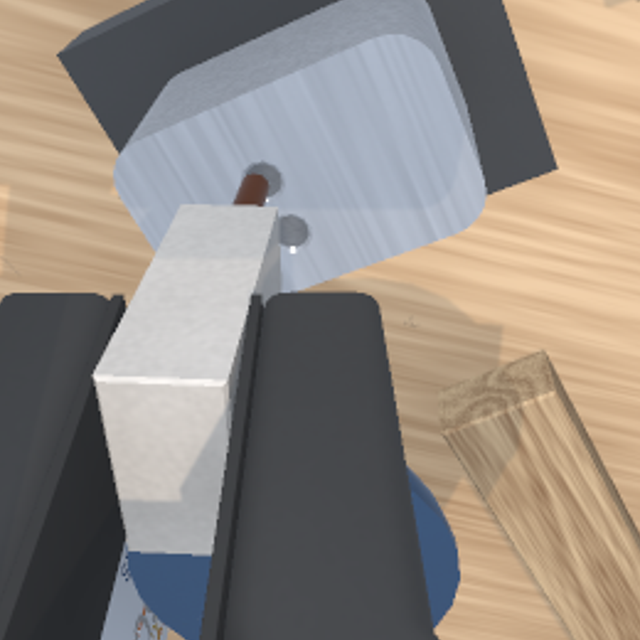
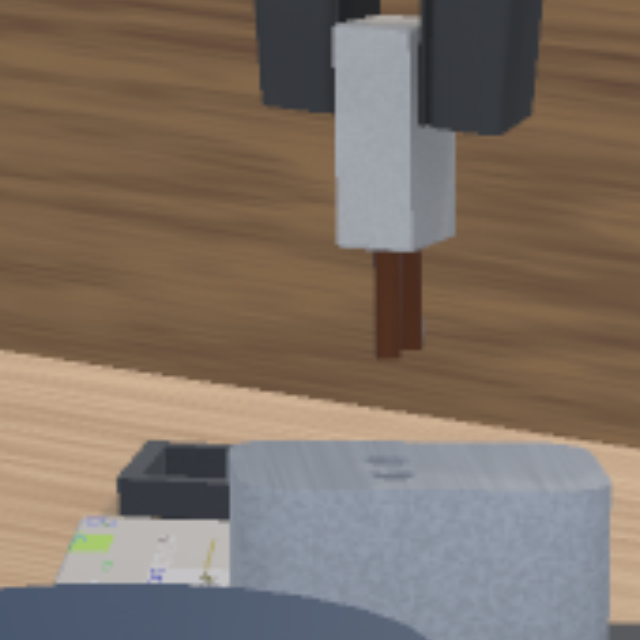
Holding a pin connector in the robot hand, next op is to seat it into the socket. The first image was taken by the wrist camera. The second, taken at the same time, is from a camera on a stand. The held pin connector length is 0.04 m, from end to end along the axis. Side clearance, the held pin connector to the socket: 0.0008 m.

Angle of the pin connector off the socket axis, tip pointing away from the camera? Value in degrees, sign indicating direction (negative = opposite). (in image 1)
+1

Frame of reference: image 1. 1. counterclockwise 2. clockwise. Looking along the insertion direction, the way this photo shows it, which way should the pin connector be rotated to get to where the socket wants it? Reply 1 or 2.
1

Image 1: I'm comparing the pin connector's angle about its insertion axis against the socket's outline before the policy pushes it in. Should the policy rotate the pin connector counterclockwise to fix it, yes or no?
Yes.

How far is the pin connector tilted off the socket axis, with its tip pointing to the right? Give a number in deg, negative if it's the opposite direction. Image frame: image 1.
+1

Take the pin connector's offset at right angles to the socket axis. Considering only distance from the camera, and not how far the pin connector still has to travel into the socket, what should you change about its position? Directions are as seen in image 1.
Move it farther from the camera
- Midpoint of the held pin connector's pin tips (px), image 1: (257,219)
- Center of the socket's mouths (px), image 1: (277,208)
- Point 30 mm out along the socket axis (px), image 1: (244,347)
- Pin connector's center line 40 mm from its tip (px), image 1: (173,474)
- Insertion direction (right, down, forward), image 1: [0.04, -0.55, 0.84]
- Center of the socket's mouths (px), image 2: (389,467)
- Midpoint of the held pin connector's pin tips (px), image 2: (399,352)
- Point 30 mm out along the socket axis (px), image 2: (389,223)
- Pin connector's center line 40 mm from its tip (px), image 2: (394,22)
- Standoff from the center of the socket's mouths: 13.2 mm
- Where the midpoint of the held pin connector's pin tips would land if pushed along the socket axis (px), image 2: (399,458)
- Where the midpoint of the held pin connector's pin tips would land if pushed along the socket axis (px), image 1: (270,170)
